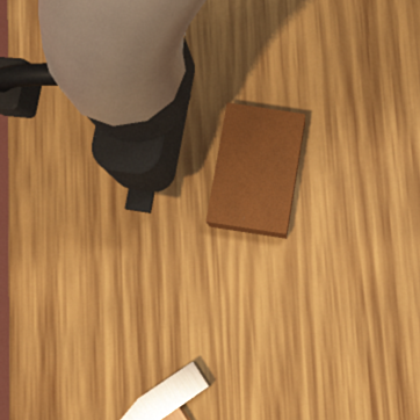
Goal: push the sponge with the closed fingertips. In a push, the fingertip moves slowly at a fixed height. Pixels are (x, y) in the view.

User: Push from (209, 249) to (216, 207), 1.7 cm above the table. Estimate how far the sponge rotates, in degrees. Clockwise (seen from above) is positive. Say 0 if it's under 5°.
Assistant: 8
